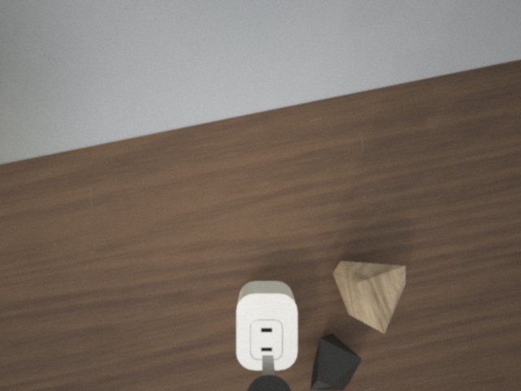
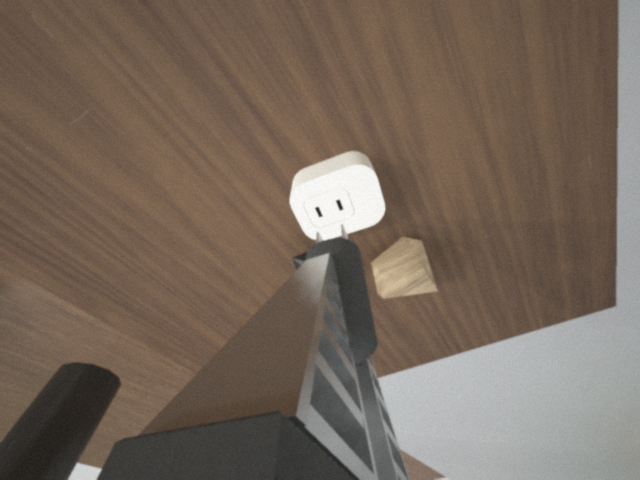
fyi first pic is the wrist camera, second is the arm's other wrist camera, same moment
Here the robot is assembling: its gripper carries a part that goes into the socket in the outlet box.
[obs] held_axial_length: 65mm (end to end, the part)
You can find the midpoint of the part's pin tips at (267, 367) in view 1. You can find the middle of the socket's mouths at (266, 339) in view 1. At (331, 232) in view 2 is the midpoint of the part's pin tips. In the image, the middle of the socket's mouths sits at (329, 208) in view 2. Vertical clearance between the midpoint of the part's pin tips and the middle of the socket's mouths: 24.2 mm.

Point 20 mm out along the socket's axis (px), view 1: (267, 362)
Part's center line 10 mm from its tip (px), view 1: (268, 382)
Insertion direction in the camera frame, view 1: [0.00, 0.00, 1.00]
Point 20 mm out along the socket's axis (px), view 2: (330, 228)
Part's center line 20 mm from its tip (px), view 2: (333, 257)
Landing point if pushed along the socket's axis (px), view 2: (330, 208)
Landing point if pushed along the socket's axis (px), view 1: (266, 338)

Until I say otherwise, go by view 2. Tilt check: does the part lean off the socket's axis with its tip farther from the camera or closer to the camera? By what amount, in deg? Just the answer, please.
Farther, 0.1°

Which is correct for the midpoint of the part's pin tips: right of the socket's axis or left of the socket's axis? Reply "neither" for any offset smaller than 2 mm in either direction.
neither

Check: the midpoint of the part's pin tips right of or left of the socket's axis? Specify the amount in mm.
Right, 1 mm
